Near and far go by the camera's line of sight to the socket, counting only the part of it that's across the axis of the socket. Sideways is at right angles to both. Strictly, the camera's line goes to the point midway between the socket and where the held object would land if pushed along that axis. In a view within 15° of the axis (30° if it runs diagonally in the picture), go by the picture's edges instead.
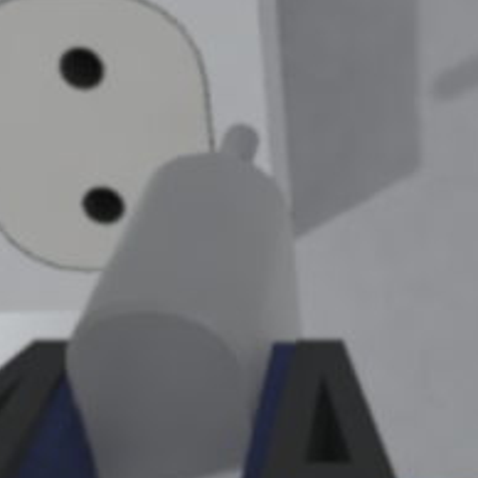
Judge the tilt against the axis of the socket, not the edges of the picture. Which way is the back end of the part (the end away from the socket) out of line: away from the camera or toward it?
Away from the camera
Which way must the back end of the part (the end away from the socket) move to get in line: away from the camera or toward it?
Toward it
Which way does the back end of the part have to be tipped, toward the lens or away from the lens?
Toward the lens
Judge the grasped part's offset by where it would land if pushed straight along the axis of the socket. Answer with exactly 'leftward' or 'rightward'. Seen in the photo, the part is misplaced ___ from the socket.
rightward
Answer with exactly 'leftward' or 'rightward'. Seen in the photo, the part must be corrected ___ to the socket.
leftward
